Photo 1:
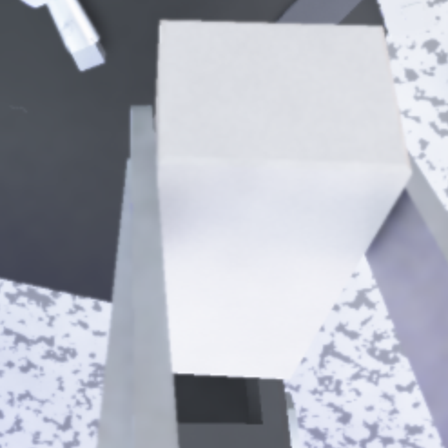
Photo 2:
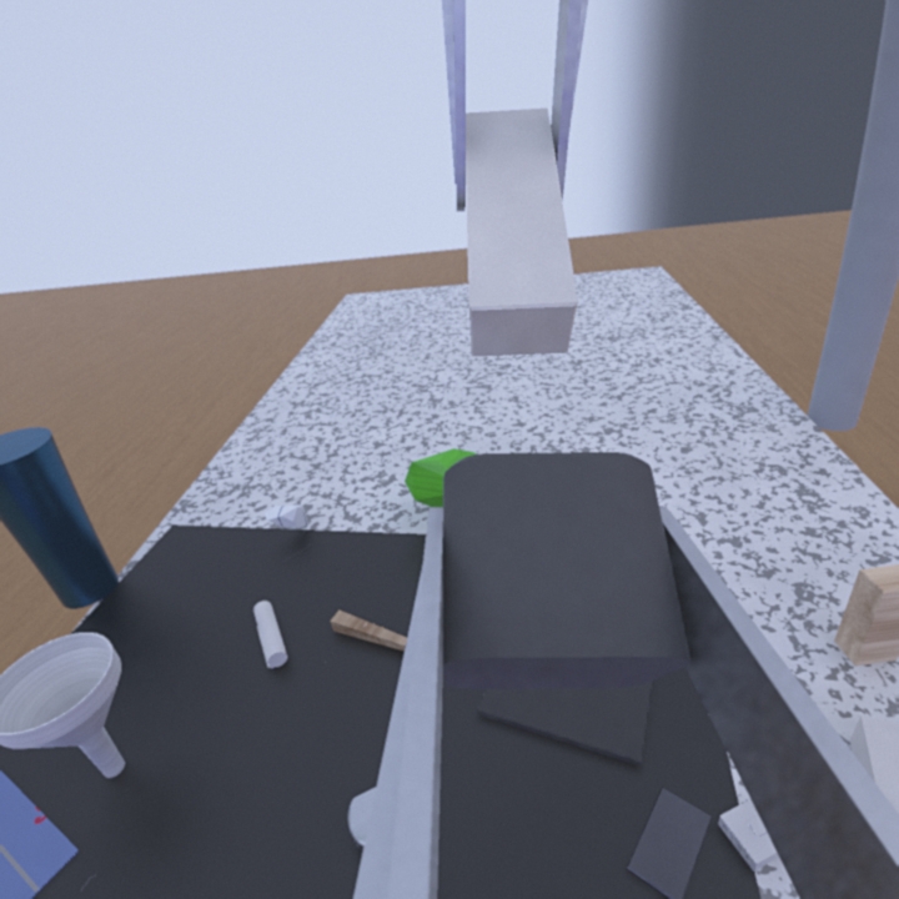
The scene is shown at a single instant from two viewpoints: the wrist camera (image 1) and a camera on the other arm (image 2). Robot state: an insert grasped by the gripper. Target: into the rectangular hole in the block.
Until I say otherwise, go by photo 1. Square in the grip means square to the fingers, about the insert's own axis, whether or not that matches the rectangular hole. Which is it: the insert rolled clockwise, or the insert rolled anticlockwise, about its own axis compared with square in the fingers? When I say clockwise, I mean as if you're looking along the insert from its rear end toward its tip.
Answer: Clockwise
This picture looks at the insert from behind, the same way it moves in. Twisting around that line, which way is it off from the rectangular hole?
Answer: Clockwise.
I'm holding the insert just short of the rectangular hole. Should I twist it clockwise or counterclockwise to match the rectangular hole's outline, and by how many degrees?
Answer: Counterclockwise, 2 degrees.
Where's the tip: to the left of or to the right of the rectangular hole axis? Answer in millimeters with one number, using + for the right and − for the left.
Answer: 0.0
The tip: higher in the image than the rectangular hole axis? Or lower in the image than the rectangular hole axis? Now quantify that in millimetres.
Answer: 2.4 mm lower
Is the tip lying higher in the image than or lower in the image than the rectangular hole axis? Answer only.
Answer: Lower
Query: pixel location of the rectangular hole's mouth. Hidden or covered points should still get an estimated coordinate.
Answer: (197, 374)
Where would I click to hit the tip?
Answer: (215, 323)
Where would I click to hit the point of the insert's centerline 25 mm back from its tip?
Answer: (227, 277)
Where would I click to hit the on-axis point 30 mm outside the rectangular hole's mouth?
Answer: (207, 337)
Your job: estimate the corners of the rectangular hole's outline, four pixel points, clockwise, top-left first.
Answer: (137, 328), (253, 329), (262, 424), (139, 422)
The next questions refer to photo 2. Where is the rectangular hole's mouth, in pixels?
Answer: (533, 502)
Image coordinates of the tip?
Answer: (521, 332)
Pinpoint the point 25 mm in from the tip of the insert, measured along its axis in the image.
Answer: (515, 266)
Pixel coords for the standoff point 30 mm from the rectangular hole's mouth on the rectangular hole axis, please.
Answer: (524, 393)
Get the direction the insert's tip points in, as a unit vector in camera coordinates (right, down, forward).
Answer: [0.00, 0.87, -0.49]
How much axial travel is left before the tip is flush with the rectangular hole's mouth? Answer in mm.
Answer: 48.0 mm
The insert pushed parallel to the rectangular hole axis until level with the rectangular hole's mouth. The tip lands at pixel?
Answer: (535, 497)
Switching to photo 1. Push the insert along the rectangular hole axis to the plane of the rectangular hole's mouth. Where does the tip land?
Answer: (198, 385)
